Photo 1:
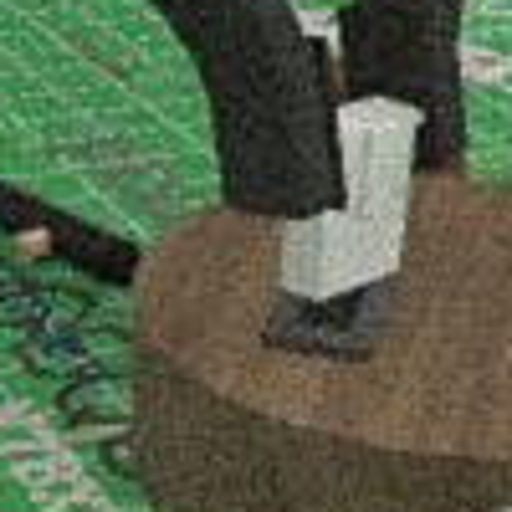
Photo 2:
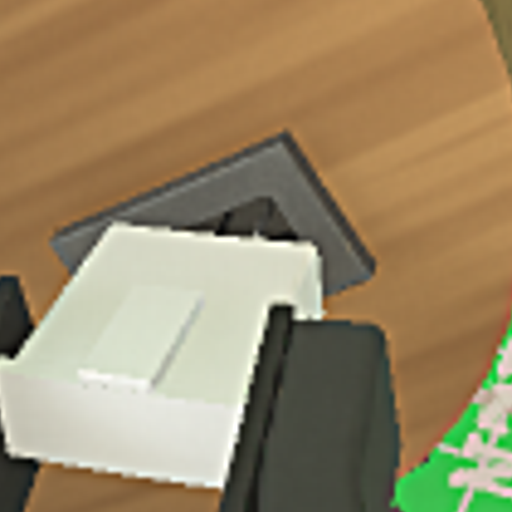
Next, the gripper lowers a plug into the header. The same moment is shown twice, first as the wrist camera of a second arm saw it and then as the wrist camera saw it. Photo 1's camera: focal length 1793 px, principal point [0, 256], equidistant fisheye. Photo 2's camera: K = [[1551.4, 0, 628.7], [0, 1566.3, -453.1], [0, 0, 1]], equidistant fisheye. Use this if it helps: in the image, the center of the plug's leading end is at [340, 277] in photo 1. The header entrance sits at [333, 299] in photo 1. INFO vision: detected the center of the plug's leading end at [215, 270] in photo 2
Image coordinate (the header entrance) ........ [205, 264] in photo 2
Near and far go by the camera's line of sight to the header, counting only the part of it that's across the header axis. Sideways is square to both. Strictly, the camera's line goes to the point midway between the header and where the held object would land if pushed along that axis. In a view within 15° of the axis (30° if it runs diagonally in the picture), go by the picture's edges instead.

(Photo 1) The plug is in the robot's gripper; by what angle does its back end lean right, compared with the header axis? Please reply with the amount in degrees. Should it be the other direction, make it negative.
2
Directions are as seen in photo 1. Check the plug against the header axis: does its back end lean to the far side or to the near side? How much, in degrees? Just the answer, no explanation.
Far side, 2°
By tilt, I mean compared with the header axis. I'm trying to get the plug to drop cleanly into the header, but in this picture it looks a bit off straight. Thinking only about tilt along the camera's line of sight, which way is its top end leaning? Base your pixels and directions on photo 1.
Away from the camera
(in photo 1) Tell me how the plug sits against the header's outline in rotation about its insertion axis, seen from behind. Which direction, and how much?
Clockwise, 28 degrees
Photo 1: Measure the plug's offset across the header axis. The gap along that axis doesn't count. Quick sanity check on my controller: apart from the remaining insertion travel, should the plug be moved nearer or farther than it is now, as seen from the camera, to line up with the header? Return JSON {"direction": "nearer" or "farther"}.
{"direction": "farther"}
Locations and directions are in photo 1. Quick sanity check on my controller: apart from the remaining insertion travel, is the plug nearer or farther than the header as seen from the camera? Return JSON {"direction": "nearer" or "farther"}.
{"direction": "nearer"}
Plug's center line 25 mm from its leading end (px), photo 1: [355, 129]
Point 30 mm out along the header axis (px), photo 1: [345, 127]
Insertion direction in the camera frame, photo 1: [0.01, 0.91, 0.41]
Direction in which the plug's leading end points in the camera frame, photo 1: [-0.03, 0.92, 0.38]
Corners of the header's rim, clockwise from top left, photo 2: [99, 264], [268, 193], [316, 263], [147, 330]
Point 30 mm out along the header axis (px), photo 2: [121, 439]
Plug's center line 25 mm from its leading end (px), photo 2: [131, 418]
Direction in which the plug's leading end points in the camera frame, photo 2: [0.05, -0.09, 0.99]
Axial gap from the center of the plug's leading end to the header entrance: 5.9 mm
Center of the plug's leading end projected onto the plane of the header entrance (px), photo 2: [229, 240]
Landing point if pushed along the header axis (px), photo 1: [337, 311]
